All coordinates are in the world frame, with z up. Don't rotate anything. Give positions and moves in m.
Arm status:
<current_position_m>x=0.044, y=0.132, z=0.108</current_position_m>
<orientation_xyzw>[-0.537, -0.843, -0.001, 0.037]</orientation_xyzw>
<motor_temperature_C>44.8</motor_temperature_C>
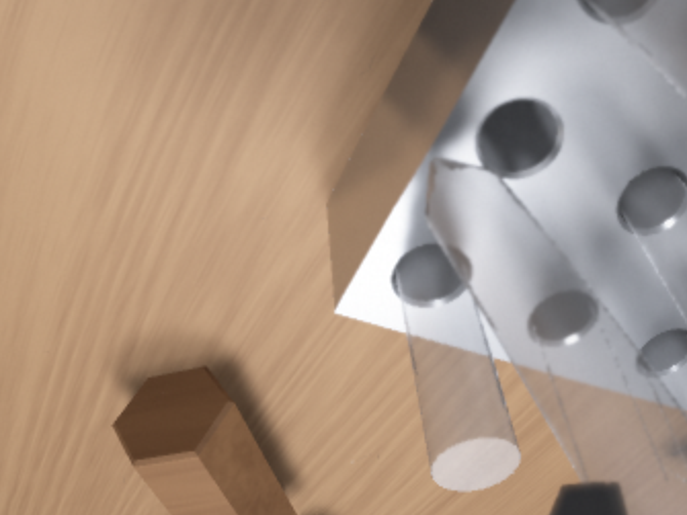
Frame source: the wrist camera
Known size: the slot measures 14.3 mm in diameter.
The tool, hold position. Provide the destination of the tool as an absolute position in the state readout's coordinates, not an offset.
x=0.044, y=0.132, z=0.108
